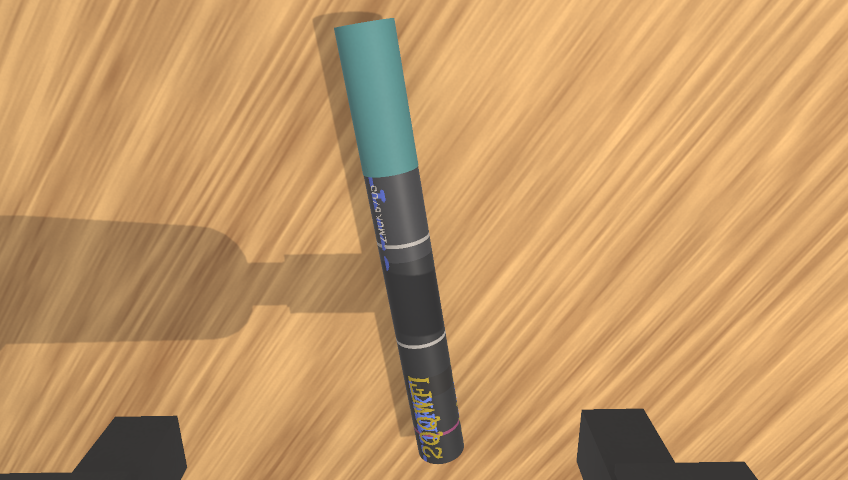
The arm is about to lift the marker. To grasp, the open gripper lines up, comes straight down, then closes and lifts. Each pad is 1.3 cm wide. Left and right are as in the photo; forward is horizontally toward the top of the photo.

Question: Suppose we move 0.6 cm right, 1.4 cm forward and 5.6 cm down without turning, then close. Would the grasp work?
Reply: No
